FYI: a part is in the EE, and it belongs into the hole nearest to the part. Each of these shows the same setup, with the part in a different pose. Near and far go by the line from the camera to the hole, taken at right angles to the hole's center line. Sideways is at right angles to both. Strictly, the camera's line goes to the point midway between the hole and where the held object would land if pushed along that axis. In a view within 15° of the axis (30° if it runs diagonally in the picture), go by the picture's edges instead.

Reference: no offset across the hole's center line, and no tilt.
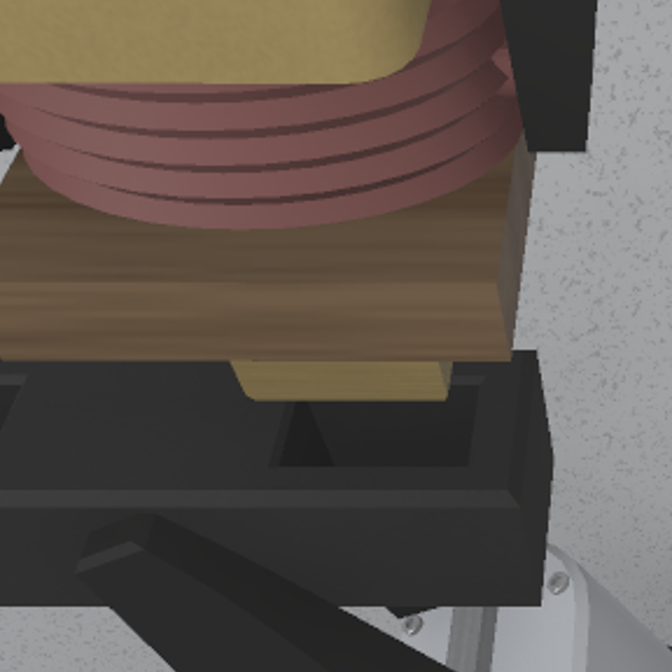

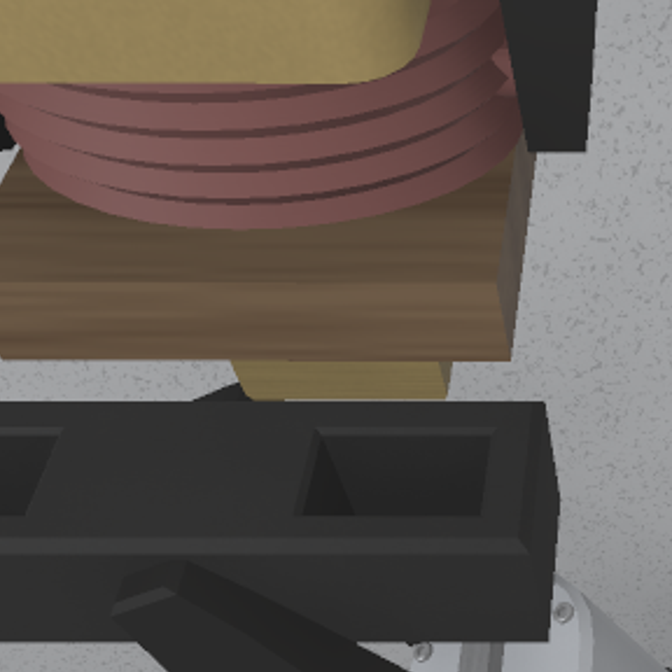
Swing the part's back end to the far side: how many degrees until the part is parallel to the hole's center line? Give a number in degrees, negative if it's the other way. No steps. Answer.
0

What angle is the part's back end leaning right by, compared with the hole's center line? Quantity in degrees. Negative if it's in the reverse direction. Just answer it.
0

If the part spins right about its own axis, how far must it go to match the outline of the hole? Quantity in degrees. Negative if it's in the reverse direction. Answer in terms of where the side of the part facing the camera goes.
0

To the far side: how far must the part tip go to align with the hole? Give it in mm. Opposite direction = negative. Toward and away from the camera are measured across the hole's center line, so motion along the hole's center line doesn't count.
0.0

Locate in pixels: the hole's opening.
(397, 470)

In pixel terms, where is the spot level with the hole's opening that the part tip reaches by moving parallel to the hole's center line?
(397, 470)

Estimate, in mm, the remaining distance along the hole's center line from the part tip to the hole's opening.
24.2 mm

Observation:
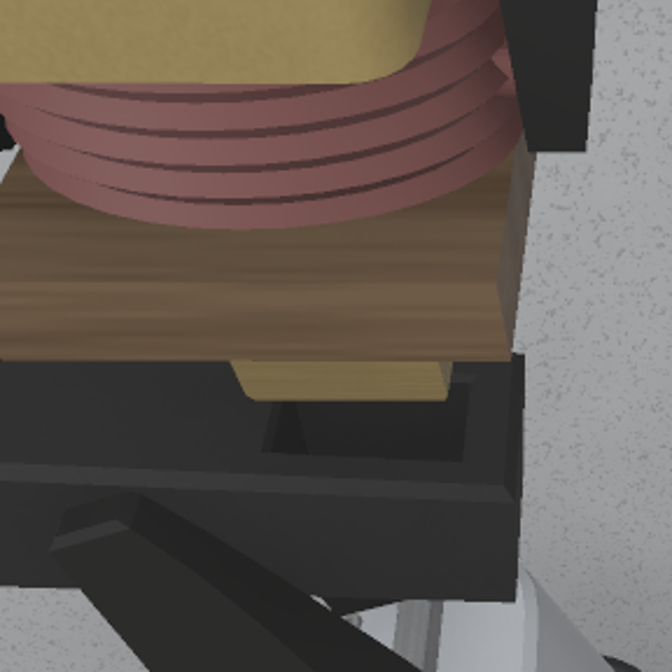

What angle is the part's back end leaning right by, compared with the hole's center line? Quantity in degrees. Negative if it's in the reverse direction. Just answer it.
-7

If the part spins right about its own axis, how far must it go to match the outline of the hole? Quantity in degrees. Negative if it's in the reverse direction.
2

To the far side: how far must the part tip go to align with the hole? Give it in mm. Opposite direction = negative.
2.7

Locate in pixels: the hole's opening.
(373, 412)

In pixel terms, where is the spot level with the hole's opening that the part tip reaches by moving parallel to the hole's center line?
(370, 426)

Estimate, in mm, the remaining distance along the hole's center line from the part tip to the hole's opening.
13.5 mm

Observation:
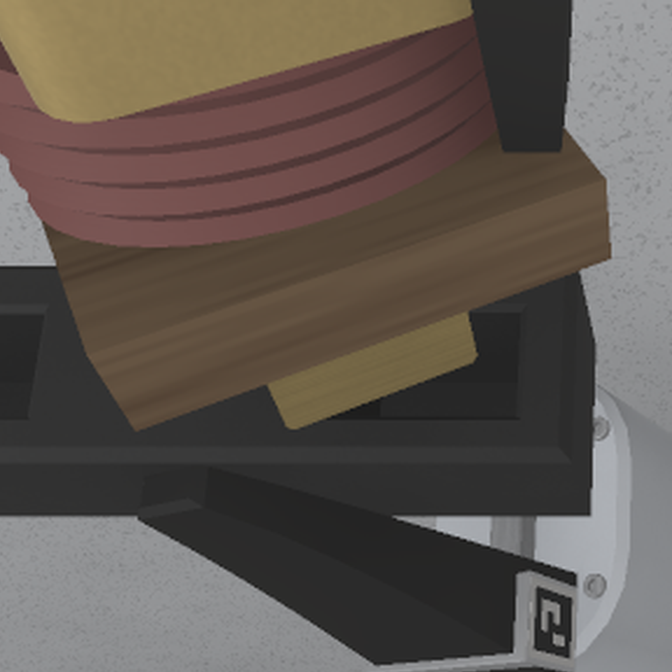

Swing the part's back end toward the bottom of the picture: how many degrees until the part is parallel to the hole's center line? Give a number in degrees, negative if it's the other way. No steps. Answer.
20

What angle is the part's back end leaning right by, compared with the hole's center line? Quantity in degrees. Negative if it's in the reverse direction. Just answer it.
1

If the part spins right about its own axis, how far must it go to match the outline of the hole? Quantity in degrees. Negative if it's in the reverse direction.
-29

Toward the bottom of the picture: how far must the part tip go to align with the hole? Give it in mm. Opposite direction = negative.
-2.0

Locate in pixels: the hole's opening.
(421, 361)

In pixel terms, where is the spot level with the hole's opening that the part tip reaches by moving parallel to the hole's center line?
(376, 374)

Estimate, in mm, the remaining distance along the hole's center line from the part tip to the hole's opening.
4.5 mm

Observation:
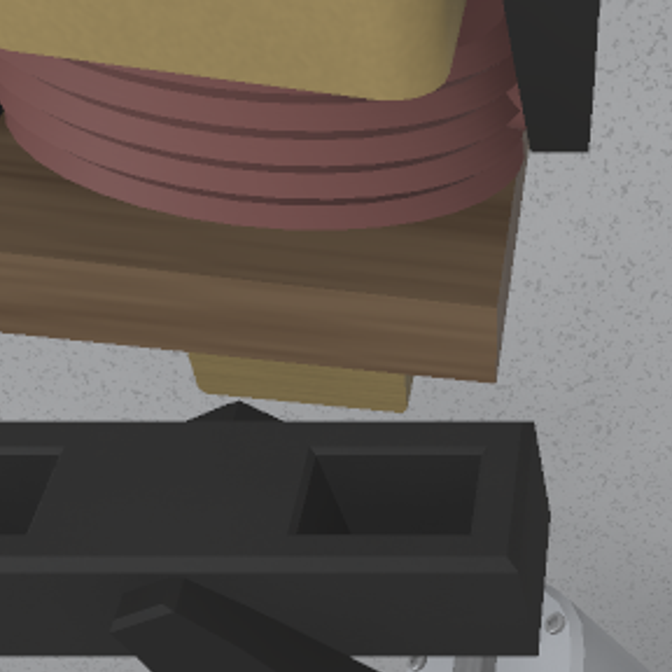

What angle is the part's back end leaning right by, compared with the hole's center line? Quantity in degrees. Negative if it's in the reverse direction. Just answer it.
8

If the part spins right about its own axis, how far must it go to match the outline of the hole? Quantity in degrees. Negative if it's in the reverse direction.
0

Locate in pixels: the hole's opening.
(389, 489)

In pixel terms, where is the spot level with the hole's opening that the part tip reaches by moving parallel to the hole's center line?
(369, 496)

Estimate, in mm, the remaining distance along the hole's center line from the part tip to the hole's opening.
29.8 mm

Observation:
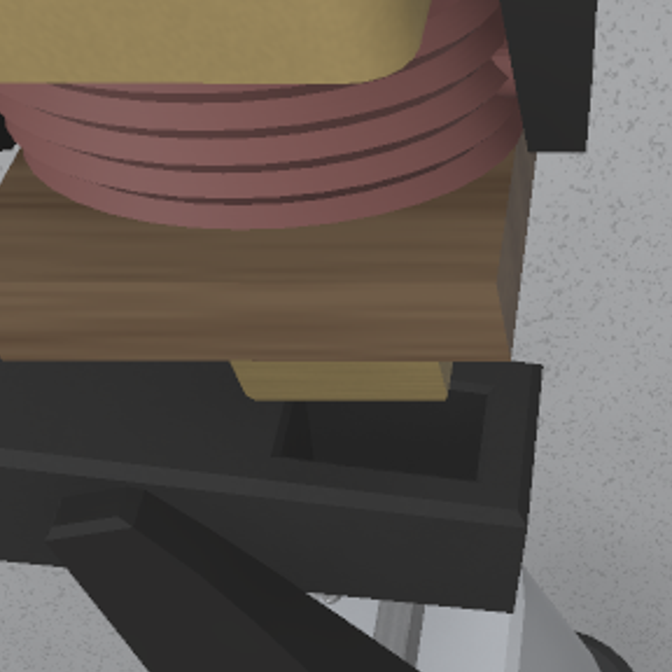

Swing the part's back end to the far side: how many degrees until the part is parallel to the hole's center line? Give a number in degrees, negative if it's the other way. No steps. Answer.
-5

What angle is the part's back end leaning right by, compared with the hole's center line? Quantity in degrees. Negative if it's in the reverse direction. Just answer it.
-11

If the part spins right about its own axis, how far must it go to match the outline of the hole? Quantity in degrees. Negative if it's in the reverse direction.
0

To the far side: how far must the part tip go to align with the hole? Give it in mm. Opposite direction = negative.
-2.2

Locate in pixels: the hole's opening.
(387, 419)

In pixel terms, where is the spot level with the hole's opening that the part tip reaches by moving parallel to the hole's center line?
(362, 408)

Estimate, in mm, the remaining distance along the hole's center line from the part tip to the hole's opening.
10.6 mm

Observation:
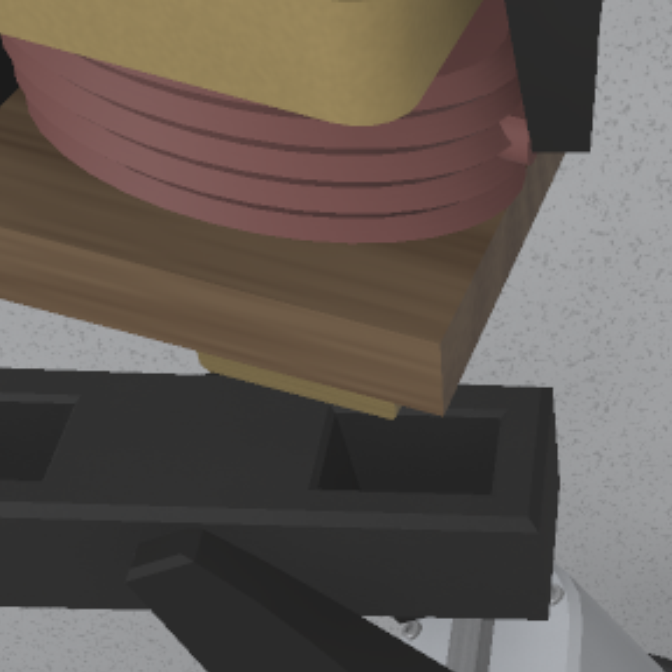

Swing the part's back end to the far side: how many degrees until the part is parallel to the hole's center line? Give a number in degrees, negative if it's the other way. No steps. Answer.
2

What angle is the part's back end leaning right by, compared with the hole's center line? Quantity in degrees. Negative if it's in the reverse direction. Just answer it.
5

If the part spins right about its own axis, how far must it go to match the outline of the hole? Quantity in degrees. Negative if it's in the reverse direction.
12

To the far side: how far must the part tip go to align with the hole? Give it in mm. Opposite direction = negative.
3.6

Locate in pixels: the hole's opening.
(410, 448)

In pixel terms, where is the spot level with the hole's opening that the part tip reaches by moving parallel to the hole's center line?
(361, 478)

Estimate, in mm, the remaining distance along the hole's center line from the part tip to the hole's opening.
27.0 mm

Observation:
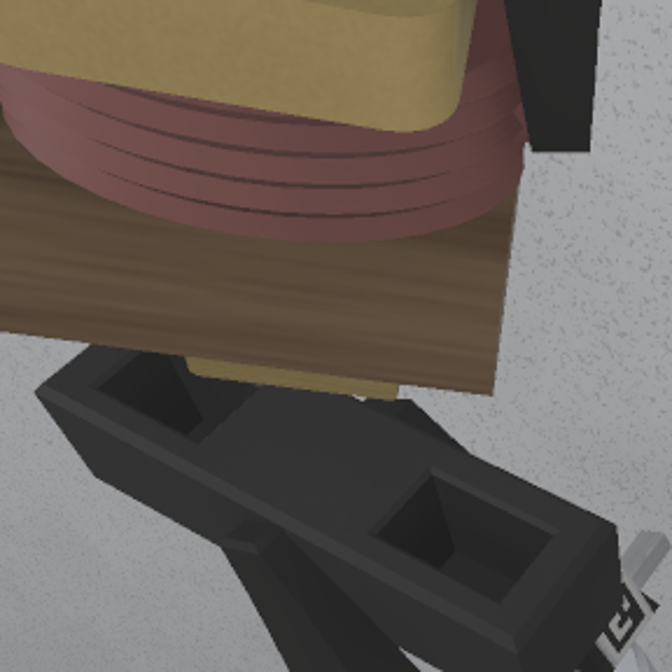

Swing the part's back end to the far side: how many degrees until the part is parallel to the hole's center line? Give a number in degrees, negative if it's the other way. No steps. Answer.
7

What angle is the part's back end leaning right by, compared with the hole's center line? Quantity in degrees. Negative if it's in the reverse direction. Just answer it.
9

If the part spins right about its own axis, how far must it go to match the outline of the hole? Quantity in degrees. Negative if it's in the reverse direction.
-30

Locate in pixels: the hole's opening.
(464, 532)

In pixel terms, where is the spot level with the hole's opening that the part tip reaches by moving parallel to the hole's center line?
(386, 547)

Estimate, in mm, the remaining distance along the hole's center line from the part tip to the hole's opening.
48.7 mm
